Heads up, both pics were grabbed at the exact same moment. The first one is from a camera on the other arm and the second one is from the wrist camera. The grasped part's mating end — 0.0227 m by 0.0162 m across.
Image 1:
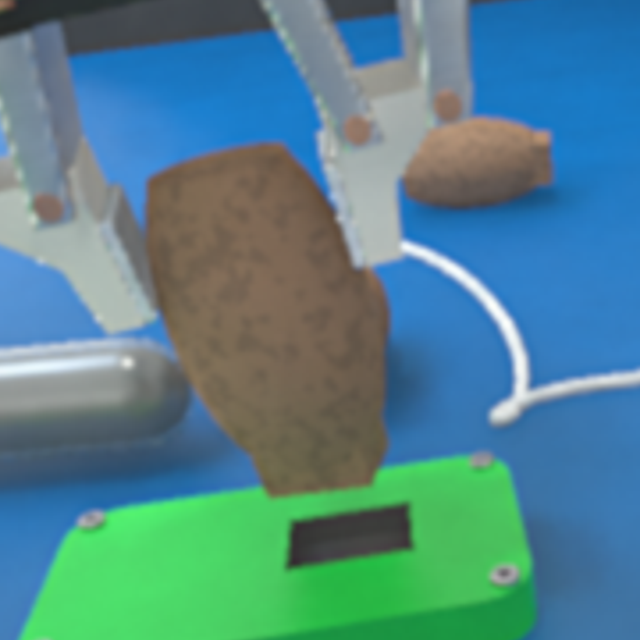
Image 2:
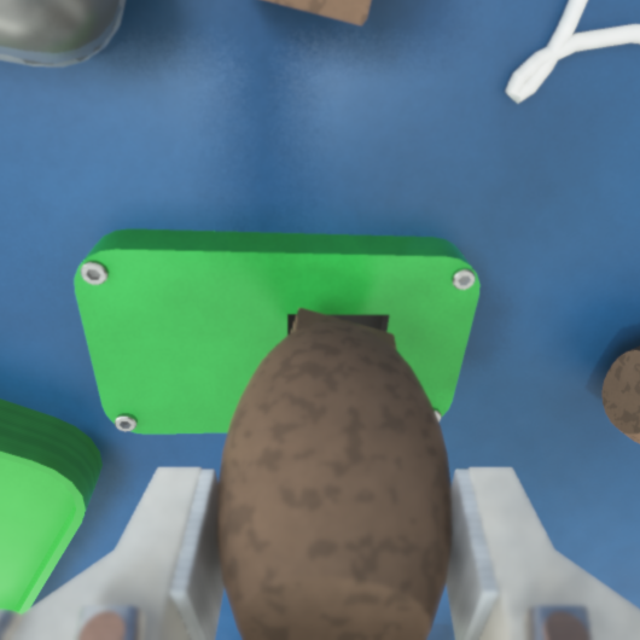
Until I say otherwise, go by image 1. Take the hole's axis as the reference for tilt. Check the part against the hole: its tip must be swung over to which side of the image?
Left
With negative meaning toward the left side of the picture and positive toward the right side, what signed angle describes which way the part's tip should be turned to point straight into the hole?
-6°
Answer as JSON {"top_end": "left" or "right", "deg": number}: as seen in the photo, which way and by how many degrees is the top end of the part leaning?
{"top_end": "left", "deg": 6}
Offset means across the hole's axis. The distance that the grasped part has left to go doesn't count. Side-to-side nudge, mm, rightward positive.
0.7 mm
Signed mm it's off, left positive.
0.7 mm
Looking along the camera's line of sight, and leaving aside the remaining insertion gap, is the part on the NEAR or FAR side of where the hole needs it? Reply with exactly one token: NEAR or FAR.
FAR
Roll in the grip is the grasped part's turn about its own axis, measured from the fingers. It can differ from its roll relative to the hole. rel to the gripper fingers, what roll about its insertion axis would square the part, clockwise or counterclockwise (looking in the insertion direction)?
counterclockwise
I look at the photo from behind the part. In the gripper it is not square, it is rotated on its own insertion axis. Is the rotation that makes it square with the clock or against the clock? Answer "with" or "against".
against
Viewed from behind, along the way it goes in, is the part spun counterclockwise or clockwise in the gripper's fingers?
clockwise
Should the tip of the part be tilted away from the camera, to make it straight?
Yes
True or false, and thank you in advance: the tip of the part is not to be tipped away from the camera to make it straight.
False
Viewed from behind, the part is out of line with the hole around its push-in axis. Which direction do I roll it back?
Counterclockwise
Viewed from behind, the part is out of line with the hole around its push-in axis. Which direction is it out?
Clockwise
